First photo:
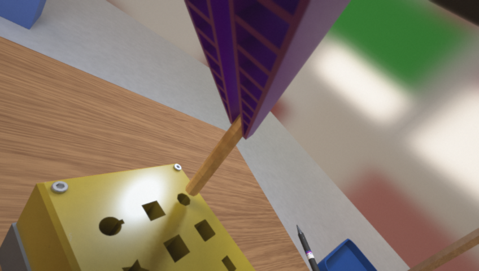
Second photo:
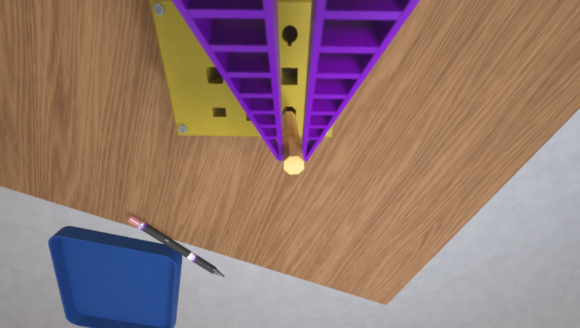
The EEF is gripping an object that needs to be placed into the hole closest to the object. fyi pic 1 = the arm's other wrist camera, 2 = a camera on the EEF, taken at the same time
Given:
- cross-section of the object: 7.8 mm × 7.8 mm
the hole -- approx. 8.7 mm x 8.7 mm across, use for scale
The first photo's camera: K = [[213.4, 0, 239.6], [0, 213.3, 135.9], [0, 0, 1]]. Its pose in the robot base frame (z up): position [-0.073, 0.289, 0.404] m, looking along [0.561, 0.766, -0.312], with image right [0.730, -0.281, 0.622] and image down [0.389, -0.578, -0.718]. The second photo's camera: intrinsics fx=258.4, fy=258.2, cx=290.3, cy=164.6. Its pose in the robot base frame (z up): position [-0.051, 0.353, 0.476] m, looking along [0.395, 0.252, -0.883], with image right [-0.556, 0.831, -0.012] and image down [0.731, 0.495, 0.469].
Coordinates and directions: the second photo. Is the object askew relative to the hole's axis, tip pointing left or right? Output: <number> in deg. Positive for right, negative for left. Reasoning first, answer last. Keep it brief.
Tip at [288, 117]
50 mm back along its center line: [292, 149]
If it were straight, that would be at [287, 151]
The difference has a component of 5.1 px right
At about 2.25 px/mm, that's 5.1 / 2.25 = 2.3 mm
Its rear end leans asin(2.3 / 50) = 3° that way, so its tip points left
Final answer: -3
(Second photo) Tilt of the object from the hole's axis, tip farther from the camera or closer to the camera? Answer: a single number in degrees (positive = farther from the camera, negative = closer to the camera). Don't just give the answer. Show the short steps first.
If it were straight, the object would be seen about 18° from end-on
It's seen about 16° from end-on
Its rear end leans 18 - 16 = 2° closer to the camera, so its tip points farther from the camera
Final answer: 2
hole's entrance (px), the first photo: [183, 199]
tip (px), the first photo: [191, 190]
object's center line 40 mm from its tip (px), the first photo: [228, 141]
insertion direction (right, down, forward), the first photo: [-0.62, 0.72, 0.31]
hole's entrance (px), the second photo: [289, 113]
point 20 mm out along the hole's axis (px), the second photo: [288, 123]
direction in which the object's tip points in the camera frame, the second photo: [-0.03, -0.45, 0.89]
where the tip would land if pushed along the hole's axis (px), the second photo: [289, 113]
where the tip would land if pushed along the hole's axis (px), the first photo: [184, 199]
